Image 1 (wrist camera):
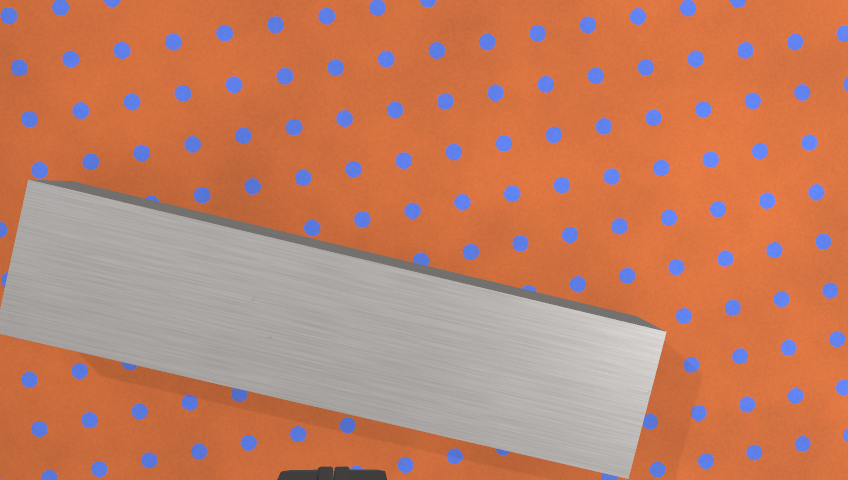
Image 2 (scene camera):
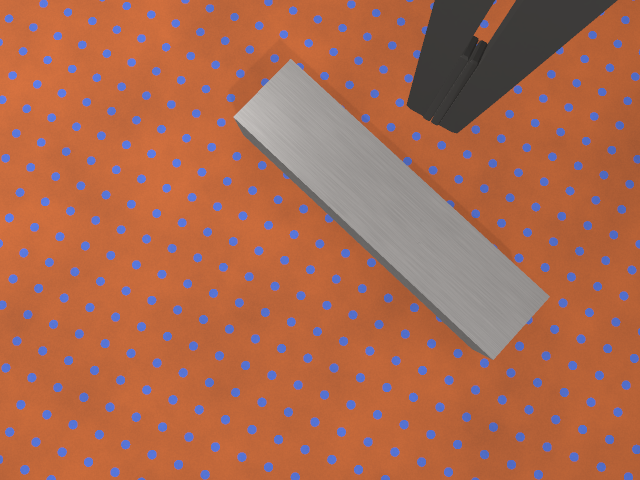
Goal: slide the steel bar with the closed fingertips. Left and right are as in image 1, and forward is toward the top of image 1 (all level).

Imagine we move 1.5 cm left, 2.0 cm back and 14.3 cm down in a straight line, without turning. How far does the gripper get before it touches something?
About 10.0 cm
